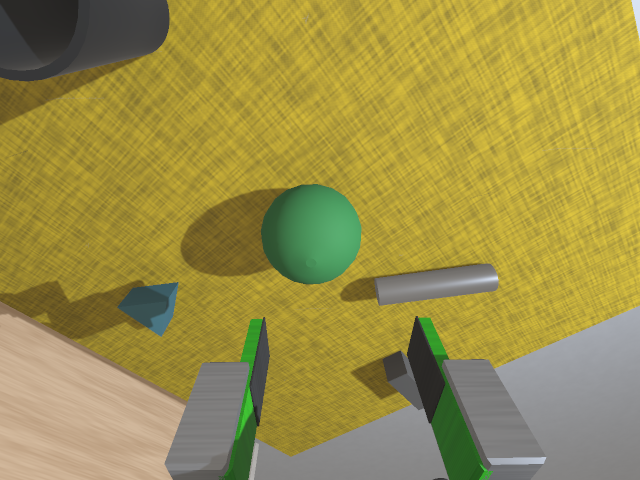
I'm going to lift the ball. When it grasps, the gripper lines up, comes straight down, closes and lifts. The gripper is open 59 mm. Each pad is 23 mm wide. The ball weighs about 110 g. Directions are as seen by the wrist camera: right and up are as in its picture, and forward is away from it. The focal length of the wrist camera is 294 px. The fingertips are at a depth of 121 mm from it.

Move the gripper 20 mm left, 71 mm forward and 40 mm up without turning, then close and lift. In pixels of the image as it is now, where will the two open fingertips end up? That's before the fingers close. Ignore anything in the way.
[255, 239] and [346, 239]

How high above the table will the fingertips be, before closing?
50 mm

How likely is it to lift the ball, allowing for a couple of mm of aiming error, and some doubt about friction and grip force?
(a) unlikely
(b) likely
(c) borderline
a

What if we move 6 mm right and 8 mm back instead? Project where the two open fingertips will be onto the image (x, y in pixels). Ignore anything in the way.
[280, 344] and [433, 342]

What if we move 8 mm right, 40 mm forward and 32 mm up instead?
[294, 254] and [402, 253]
